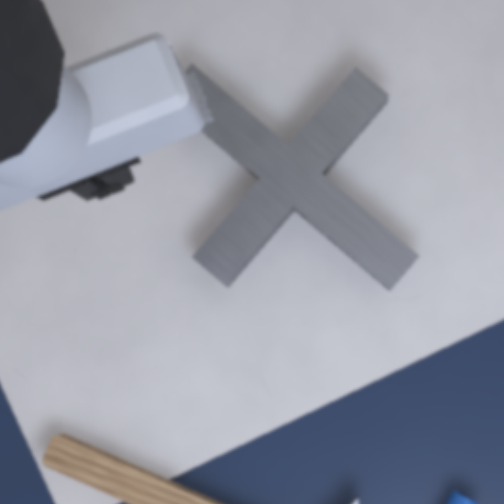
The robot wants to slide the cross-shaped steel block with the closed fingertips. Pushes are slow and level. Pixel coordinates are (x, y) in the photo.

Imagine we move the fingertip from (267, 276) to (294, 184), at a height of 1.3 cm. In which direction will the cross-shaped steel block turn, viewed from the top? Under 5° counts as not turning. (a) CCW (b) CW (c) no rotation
c
